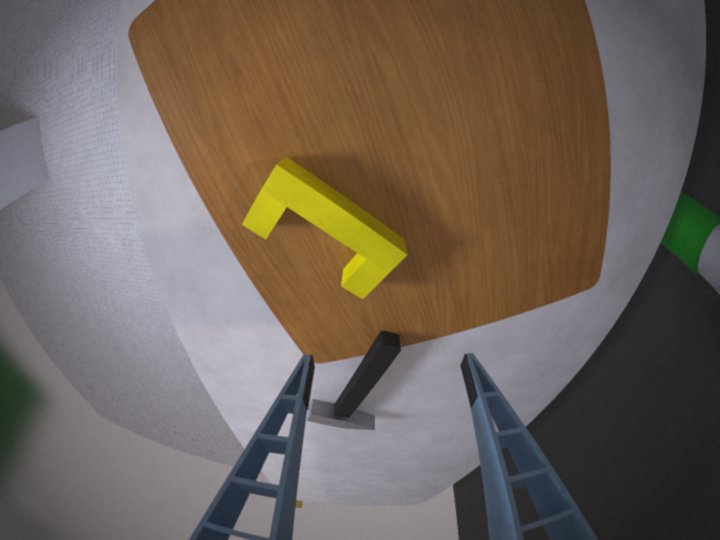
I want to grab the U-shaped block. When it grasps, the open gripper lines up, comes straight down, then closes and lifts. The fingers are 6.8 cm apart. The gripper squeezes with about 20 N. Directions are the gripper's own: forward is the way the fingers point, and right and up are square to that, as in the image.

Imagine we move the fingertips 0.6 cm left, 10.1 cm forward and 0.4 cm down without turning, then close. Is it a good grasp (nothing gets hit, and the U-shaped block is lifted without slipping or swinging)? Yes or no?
Yes

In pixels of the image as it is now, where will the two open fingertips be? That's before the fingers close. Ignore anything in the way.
[327, 253] and [419, 253]

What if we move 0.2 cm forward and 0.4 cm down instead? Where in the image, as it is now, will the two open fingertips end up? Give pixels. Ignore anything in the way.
[315, 362] and [459, 361]

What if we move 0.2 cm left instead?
[308, 360] and [457, 359]
